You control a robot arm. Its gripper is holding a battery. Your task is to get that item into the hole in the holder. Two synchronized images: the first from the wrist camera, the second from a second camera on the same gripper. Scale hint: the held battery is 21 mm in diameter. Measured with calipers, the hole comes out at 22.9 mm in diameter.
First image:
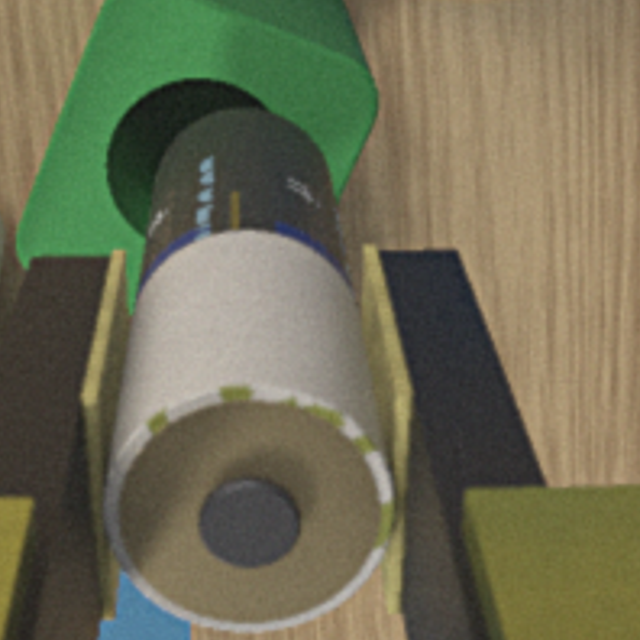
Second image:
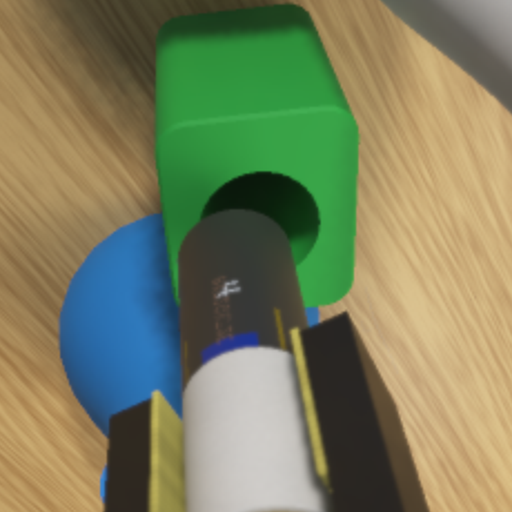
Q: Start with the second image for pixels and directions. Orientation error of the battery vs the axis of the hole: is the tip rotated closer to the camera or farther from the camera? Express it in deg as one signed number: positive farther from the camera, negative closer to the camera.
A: 0
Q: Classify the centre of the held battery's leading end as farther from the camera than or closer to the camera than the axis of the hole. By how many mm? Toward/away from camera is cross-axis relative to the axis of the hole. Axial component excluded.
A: farther, 1.1 mm
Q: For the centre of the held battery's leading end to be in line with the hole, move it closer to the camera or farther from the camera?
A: closer
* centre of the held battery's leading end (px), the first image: (243,193)
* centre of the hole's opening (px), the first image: (198,168)
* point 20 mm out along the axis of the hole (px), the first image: (193,225)
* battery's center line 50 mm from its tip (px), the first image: (247,389)
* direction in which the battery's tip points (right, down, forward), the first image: [-0.05, -0.43, 0.90]
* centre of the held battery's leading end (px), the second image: (234,260)
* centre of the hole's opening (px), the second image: (259,228)
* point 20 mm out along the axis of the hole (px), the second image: (269,287)
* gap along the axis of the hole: 7.8 mm
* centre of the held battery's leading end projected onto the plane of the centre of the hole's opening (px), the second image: (231,238)
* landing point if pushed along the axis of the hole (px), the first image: (243,172)
